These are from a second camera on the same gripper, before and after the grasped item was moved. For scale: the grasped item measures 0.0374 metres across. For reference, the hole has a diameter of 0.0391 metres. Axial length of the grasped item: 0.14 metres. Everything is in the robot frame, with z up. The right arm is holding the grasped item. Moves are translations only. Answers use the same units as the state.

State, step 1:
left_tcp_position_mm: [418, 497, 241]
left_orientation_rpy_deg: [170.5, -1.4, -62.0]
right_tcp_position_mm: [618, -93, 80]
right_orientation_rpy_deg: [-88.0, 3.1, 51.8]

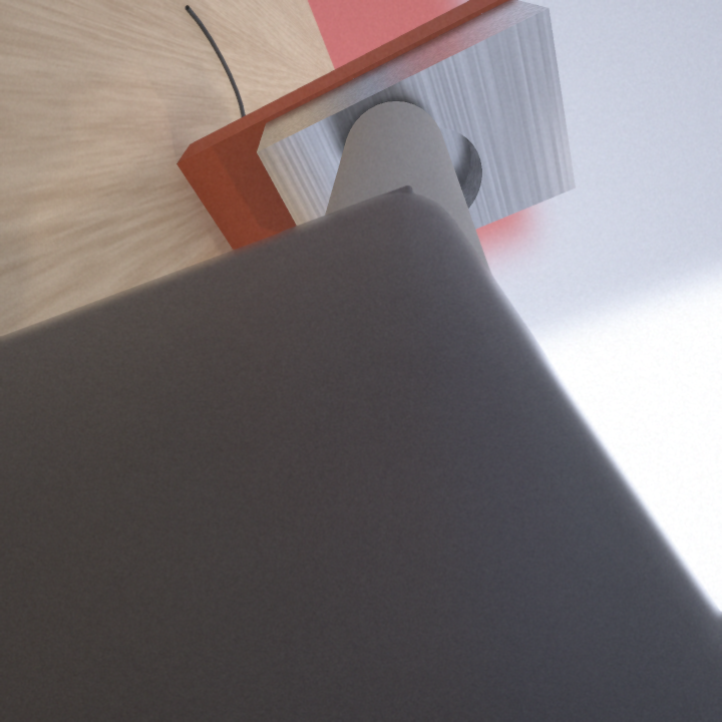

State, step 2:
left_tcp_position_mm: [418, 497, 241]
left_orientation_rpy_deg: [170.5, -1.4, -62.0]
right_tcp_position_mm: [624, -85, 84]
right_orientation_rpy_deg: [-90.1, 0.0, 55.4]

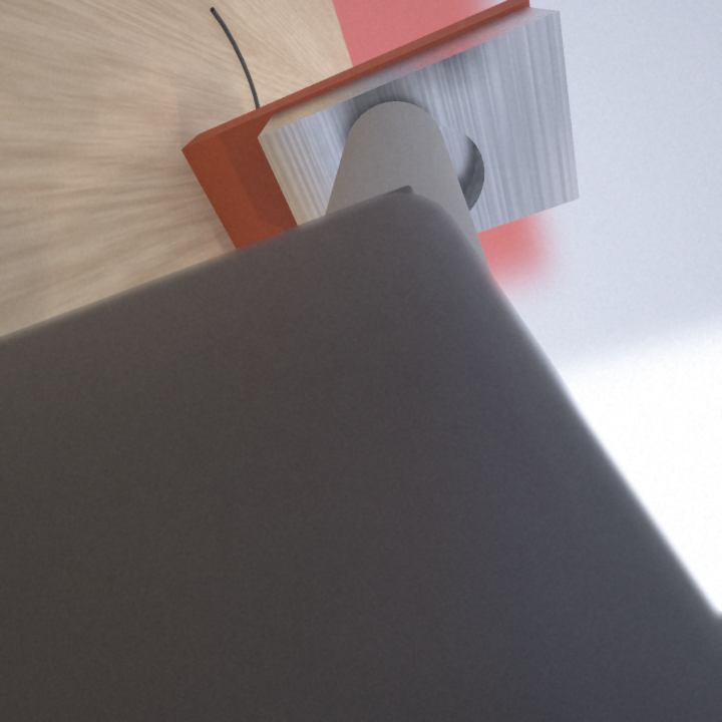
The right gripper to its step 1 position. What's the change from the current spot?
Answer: [-6, -8, -4]
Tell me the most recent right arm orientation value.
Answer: [-90.1, 0.0, 55.4]
